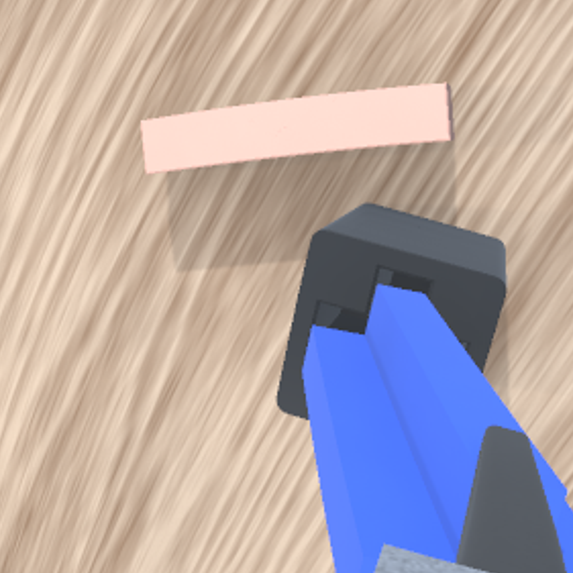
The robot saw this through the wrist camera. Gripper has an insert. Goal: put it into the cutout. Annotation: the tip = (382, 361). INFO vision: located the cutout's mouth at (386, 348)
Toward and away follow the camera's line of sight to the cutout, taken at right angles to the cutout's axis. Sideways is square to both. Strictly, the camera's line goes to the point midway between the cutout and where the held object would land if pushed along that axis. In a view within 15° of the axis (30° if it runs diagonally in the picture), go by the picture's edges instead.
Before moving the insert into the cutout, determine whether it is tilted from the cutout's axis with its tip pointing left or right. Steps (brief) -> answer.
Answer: Tip at (382, 361)
50 mm back along its center line: (417, 445)
If it were straight, that would be at (348, 433)
The difference has a component of 67.8 px right
At about 4.8 px/mm, that's 67.8 / 4.8 = 14.1 mm
Its rear end leans asin(14.1 / 50) = 16° that way, so its tip points left
So: left

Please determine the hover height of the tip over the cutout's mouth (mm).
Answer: 12.5

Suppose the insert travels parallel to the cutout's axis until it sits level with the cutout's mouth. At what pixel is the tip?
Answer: (388, 348)

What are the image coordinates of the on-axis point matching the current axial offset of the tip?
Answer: (379, 361)
